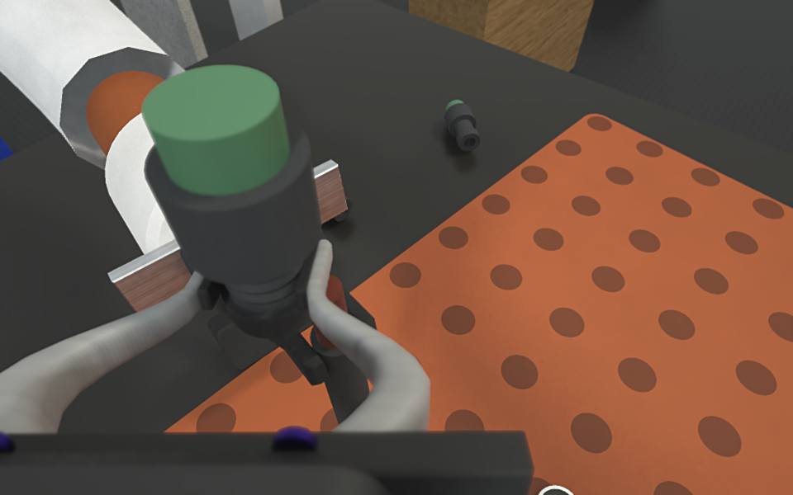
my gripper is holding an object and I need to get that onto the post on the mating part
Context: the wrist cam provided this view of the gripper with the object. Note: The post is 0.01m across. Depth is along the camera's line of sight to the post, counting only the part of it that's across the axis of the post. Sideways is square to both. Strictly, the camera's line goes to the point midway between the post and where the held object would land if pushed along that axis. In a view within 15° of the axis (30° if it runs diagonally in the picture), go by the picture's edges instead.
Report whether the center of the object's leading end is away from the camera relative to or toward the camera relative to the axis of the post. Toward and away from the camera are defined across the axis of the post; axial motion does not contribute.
Toward
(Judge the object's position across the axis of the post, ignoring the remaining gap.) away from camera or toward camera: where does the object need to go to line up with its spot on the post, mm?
away from camera, 4.2 mm
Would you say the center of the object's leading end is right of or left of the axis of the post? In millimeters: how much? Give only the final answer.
Left, 11.5 mm
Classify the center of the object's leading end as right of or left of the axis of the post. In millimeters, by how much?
Left, 11.5 mm
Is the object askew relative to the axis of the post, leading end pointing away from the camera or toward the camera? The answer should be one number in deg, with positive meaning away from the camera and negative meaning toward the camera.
1
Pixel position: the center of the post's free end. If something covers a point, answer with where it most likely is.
(322, 289)
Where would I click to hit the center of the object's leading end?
(275, 300)
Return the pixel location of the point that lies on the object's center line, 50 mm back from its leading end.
(216, 115)
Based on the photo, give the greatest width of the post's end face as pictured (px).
40 px
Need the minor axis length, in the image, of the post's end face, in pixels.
31 px
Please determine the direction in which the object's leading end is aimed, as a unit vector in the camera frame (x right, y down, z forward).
[-0.02, 0.65, 0.76]
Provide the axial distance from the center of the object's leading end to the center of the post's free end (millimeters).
7.6 mm
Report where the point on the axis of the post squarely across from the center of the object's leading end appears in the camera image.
(318, 271)
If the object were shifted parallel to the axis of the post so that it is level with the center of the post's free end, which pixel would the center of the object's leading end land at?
(282, 317)
